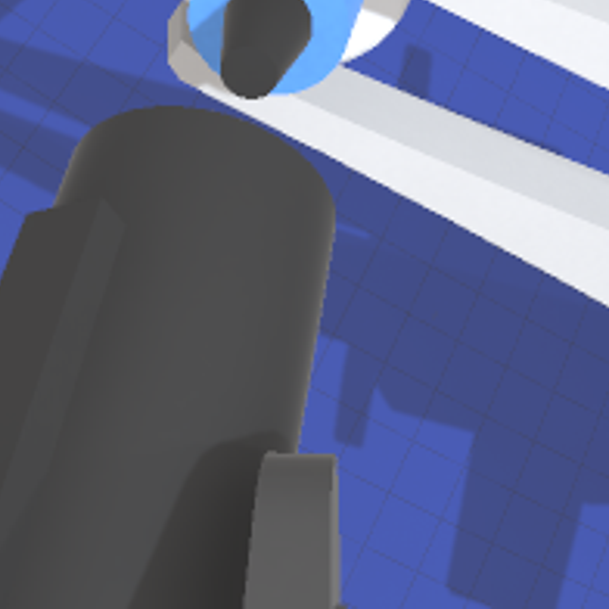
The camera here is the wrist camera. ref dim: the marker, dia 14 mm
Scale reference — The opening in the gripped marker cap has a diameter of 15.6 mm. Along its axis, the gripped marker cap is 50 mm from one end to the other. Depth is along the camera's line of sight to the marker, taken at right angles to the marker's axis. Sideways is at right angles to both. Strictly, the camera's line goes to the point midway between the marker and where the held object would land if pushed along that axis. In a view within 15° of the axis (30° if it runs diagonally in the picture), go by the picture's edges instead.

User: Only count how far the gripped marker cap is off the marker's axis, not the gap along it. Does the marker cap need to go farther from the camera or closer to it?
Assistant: Closer to the camera, by 6.1 mm.
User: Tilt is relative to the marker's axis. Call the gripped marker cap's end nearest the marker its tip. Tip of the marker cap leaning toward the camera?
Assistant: Yes
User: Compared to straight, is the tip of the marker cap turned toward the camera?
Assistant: Yes
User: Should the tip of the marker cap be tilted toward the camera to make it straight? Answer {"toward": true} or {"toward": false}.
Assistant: {"toward": false}
